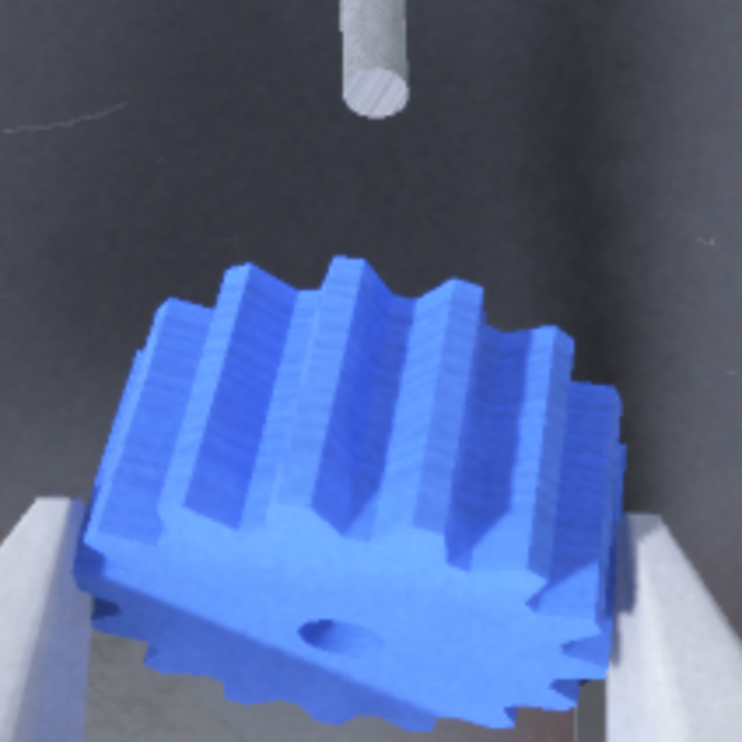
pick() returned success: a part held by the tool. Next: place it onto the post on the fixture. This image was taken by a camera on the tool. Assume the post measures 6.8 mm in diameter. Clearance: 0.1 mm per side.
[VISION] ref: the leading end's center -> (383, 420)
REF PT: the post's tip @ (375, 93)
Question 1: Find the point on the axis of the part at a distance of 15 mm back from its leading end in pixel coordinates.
(354, 568)
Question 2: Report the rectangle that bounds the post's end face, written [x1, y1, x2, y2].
[342, 68, 408, 117]
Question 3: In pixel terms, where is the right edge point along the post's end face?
(408, 93)
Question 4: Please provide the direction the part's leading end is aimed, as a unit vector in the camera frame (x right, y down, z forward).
[0.10, -0.86, 0.50]
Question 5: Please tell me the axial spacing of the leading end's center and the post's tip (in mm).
40.2
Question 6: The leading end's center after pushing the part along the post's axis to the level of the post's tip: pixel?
(375, 93)
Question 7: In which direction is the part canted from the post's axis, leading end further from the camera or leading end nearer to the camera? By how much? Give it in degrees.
1 deg further
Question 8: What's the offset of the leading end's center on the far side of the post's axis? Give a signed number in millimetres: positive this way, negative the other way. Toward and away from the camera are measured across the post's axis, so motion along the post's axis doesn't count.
0.0
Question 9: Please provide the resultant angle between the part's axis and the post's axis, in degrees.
11
